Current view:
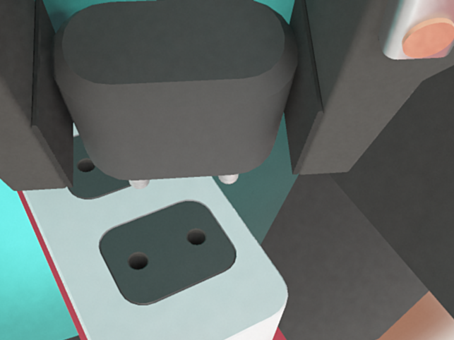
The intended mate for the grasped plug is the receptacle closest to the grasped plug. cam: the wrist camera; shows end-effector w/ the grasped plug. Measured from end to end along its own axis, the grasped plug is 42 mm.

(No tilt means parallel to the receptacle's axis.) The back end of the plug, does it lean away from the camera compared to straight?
No

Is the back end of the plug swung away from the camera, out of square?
No

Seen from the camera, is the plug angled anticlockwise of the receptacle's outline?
No

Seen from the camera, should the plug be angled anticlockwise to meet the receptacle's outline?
Yes

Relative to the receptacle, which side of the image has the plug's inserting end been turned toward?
Right

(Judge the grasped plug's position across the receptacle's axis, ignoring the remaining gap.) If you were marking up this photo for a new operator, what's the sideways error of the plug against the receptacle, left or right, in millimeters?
Right, 4.4 mm

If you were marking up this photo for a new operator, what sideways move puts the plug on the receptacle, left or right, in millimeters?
Left, 4.4 mm

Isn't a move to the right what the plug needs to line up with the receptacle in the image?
No

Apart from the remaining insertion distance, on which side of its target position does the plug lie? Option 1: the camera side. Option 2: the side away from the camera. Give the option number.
1
